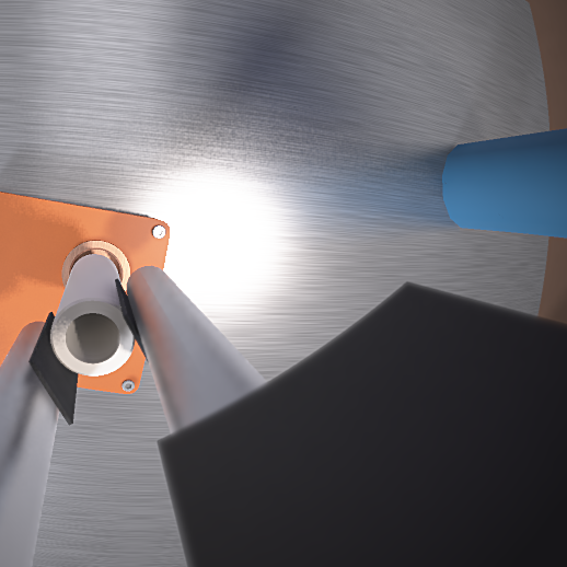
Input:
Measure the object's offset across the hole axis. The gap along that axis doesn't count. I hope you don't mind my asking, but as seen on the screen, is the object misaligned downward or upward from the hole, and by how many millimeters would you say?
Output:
Upward, 1 mm
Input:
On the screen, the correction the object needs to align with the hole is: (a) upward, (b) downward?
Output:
(b) downward
